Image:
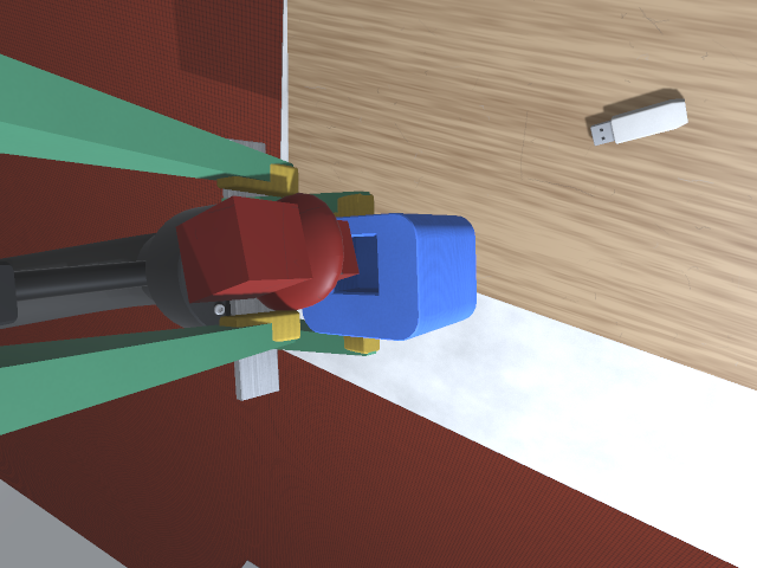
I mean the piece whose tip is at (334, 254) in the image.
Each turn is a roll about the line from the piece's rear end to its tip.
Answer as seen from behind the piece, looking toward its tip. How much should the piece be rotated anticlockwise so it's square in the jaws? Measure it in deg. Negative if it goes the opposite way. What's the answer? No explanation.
-15
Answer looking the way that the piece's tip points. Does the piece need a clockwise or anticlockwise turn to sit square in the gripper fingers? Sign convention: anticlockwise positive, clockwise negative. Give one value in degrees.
-15
